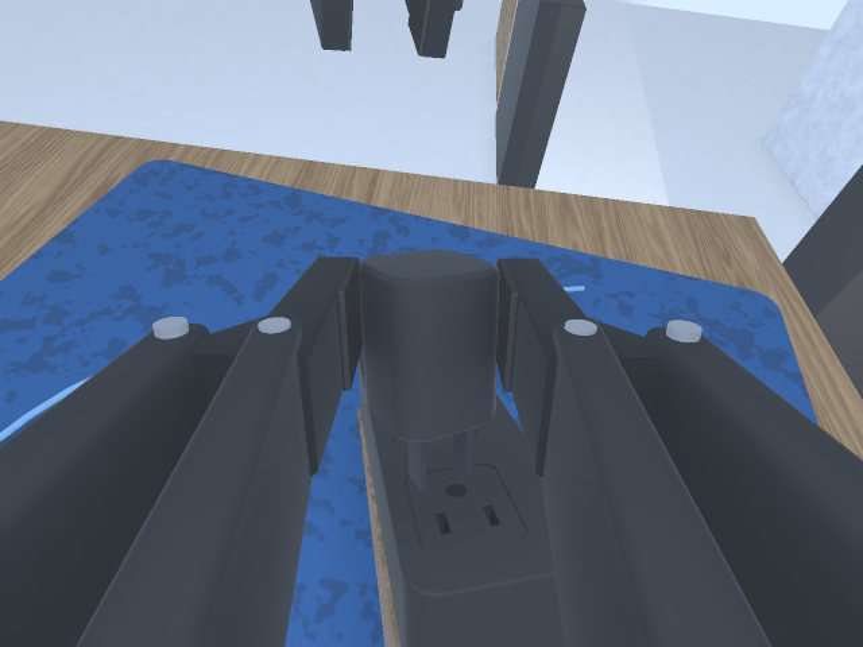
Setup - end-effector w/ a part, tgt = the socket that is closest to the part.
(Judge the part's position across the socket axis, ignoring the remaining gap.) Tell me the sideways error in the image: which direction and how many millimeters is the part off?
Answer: Left, 8 mm
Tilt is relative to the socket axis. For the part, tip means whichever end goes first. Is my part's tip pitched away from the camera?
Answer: No.
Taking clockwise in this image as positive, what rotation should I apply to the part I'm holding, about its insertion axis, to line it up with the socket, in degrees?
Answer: +17°
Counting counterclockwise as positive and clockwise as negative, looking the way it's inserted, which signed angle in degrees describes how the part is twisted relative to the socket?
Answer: 17°
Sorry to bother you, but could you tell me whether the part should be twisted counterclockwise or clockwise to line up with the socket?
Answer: Clockwise
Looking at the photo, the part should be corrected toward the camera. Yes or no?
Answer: Yes
